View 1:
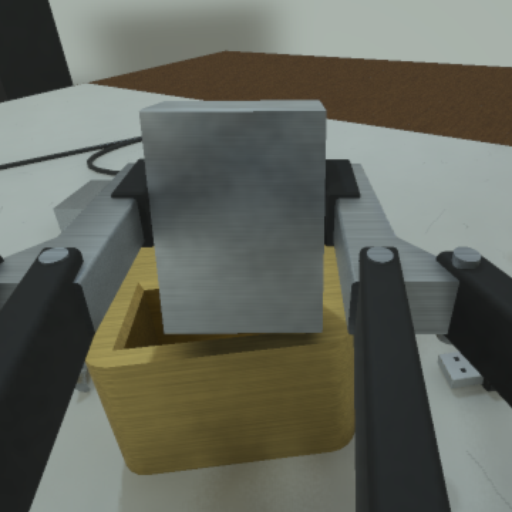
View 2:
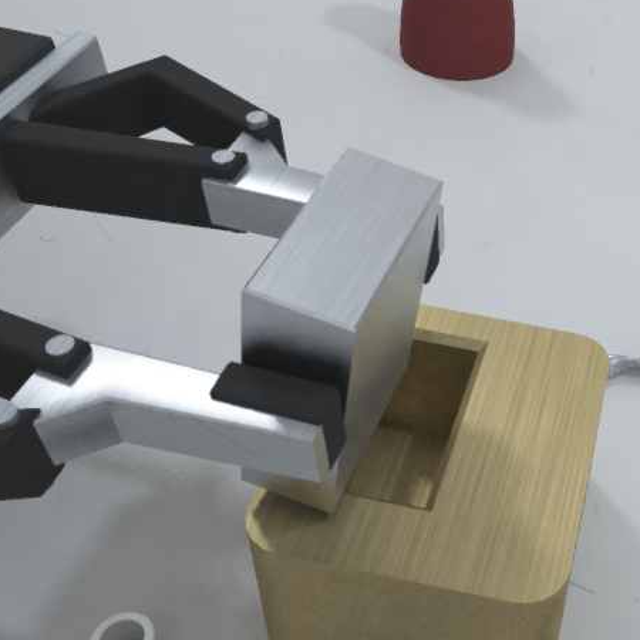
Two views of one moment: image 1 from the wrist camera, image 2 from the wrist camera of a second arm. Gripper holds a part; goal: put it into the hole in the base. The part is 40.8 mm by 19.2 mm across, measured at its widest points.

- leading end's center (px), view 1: (247, 314)
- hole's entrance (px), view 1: (212, 303)
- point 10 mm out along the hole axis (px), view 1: (206, 277)
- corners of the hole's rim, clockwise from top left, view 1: (142, 285), (286, 270), (292, 325), (121, 344)
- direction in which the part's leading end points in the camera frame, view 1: [0.00, 0.95, 0.31]
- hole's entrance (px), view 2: (397, 406)
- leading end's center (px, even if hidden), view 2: (329, 420)
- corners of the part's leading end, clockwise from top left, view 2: (329, 341), (403, 368), (330, 511), (245, 480)
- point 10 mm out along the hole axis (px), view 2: (397, 375)
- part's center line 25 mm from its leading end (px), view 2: (338, 347)
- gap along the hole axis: 4.6 mm
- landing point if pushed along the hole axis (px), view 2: (331, 434)
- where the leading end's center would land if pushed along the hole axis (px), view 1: (249, 326)
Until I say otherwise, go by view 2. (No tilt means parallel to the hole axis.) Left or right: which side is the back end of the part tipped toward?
Right
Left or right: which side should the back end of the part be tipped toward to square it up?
Left
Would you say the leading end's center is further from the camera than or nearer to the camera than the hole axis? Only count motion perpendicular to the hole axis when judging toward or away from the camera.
nearer
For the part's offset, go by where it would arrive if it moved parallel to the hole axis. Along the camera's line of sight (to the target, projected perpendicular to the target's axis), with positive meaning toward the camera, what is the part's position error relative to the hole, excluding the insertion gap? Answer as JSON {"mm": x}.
{"mm": 6.7}
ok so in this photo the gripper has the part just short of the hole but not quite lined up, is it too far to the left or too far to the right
too far to the left
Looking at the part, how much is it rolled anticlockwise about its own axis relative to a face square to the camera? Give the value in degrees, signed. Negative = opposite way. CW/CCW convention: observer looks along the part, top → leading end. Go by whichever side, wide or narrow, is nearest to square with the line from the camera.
-19.0
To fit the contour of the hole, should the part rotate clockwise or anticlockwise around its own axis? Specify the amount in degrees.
4.3° anticlockwise
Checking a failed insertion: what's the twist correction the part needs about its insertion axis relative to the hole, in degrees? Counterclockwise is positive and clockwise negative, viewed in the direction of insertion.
4.3°
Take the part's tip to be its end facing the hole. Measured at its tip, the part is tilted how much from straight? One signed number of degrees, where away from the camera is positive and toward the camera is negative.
+7.0°
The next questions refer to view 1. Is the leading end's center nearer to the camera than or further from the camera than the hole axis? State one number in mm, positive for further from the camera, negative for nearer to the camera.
-13.1
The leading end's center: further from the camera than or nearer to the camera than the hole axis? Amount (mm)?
13.1 mm nearer
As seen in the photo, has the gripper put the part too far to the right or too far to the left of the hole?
It has put it too far to the right.
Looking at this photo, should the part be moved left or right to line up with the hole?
It should be moved left.
